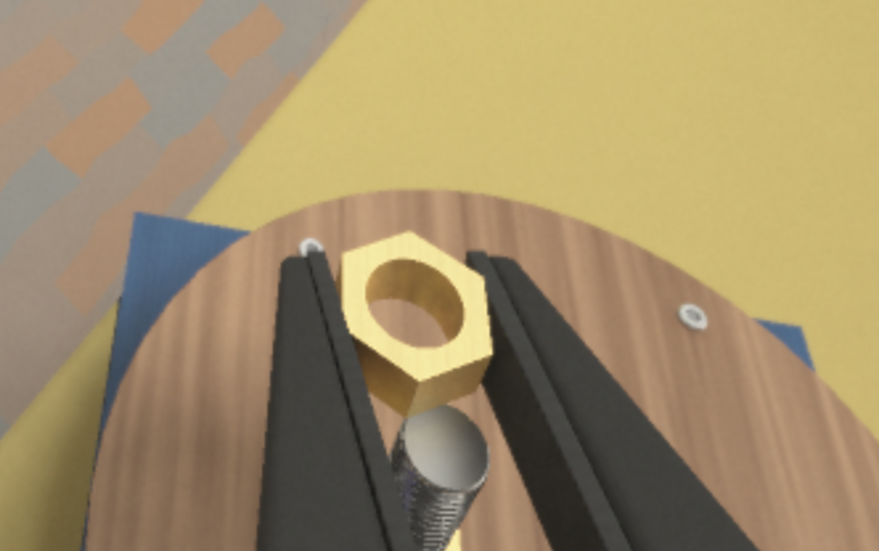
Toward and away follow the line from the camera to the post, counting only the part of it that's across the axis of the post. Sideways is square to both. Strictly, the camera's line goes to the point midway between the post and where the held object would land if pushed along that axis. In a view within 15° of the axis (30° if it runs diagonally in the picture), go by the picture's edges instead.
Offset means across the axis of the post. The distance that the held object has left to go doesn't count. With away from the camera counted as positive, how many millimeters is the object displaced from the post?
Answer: 7.5 mm
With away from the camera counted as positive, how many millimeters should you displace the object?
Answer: -7.5 mm
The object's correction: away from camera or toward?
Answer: Toward the camera.
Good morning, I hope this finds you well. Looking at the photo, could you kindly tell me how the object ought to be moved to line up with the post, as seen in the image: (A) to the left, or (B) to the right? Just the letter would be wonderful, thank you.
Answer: B
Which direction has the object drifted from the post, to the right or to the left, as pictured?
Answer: It has drifted to the left.
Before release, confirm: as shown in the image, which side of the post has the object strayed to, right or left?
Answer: Left
